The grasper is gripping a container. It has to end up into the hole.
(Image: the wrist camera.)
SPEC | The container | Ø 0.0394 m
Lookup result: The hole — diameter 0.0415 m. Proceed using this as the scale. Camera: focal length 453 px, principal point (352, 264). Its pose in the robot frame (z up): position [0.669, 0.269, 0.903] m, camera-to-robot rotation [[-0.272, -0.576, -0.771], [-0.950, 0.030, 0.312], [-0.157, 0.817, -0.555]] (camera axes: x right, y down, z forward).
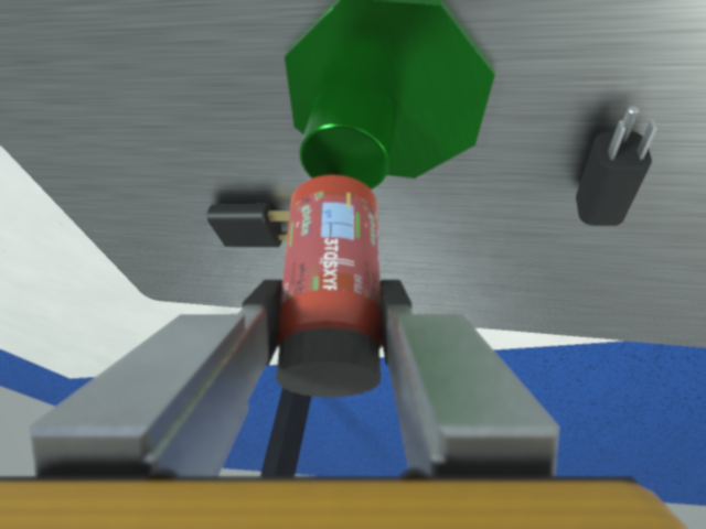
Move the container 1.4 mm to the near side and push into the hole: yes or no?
No. Swing the container's back end 9° left, pivoting on its leading end. Then make that move, and push it straight in.

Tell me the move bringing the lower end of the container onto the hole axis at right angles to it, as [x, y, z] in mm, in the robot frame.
[1.3, -0.5, 0.0]

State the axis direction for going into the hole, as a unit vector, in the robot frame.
[0.00, 0.00, -1.00]

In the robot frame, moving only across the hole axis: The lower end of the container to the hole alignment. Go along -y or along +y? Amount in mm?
0.5 mm -y

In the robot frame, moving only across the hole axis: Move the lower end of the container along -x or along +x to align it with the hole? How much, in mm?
1.3 mm +x
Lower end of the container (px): (334, 202)
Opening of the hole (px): (343, 162)
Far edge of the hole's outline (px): (336, 190)
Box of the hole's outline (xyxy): [302, 128, 385, 192]
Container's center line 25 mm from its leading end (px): (332, 246)
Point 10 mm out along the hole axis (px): (340, 177)
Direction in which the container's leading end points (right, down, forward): [0.00, -0.83, 0.56]
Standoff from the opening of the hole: 25.4 mm
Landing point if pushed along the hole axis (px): (343, 164)
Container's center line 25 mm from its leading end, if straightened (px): (323, 246)
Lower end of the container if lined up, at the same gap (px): (334, 200)
